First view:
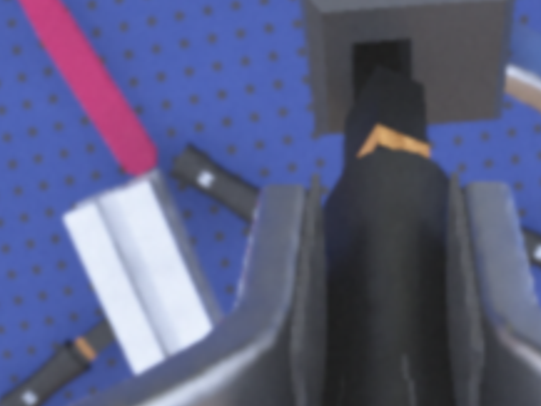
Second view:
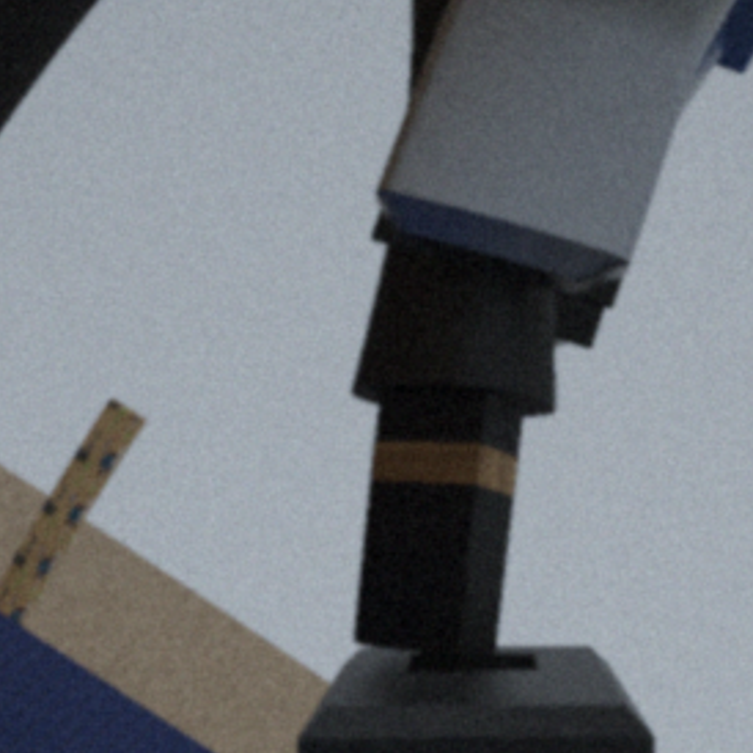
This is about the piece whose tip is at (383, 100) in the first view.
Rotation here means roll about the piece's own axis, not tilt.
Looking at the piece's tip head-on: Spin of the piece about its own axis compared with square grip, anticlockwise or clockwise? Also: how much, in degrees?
anticlockwise, 28°

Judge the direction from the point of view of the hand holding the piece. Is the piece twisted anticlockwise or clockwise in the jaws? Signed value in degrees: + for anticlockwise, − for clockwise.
-28
